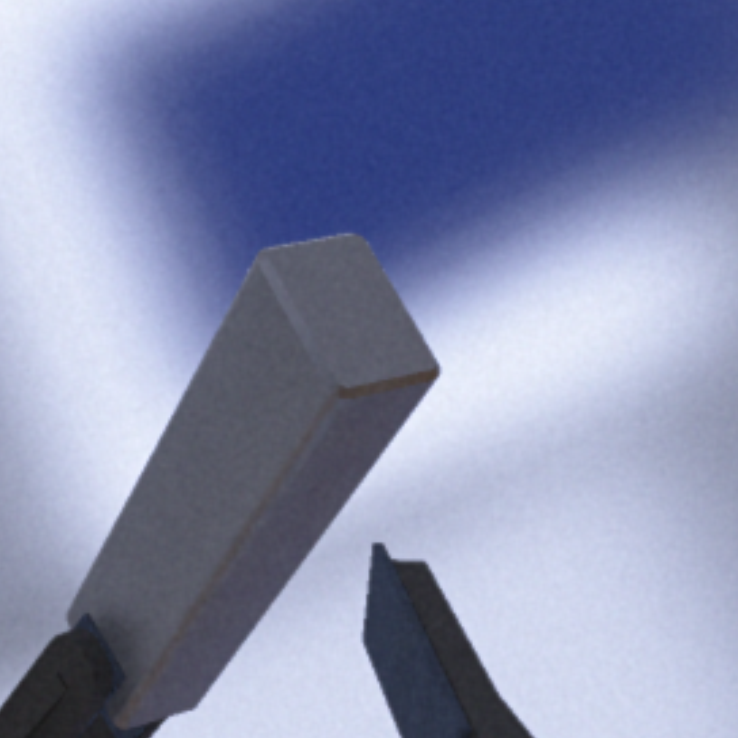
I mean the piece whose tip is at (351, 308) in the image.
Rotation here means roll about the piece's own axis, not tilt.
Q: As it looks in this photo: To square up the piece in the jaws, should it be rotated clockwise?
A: No

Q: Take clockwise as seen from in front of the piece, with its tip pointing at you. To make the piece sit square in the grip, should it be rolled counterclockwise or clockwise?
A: Counterclockwise

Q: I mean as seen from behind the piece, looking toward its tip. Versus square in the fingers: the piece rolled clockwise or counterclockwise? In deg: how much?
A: Counterclockwise, 8°
